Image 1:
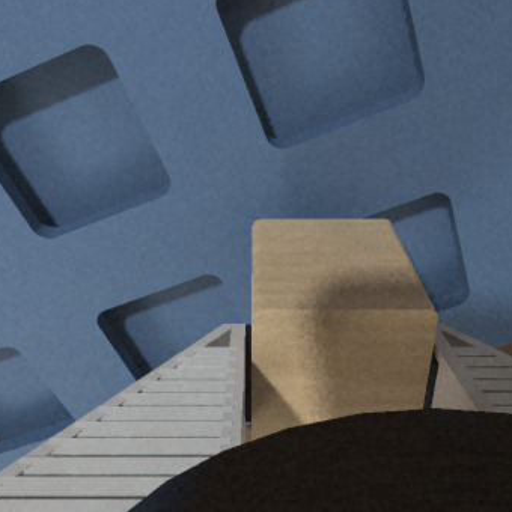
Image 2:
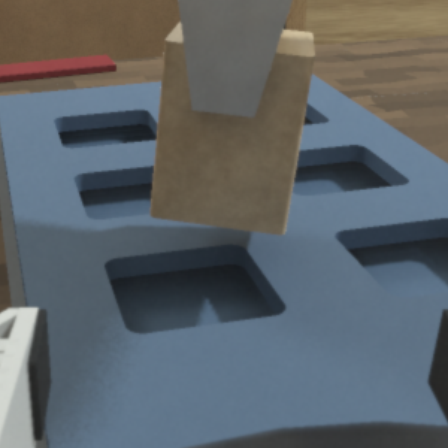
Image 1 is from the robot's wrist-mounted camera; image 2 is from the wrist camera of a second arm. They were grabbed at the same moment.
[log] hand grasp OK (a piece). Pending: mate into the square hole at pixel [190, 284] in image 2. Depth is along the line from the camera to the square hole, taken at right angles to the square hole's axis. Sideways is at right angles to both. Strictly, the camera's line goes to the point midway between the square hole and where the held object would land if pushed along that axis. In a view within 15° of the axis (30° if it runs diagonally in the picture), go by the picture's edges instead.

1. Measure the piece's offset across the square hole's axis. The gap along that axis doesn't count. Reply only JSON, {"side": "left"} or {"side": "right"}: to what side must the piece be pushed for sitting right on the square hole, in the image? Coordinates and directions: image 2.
{"side": "left"}
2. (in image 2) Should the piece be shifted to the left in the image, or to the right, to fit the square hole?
It should be shifted to the left.
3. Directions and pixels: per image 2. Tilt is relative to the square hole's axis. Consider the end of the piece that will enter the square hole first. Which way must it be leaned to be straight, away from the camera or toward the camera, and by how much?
Away from the camera, 3°
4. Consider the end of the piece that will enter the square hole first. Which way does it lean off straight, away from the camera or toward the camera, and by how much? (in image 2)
Toward the camera, 3°
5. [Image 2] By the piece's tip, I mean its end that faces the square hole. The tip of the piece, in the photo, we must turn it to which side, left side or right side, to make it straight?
right
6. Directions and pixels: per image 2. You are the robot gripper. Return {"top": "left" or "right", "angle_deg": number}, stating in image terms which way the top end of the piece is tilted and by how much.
{"top": "right", "angle_deg": 6}
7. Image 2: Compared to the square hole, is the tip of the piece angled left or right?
Left.
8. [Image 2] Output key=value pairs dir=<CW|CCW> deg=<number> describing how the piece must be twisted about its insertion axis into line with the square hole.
dir=CCW deg=21
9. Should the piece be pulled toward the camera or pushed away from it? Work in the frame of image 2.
pulled
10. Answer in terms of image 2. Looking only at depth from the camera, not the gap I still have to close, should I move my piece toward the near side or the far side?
Toward the near side.
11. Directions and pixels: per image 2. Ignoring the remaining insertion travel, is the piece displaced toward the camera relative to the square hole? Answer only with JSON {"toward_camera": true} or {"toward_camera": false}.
{"toward_camera": false}
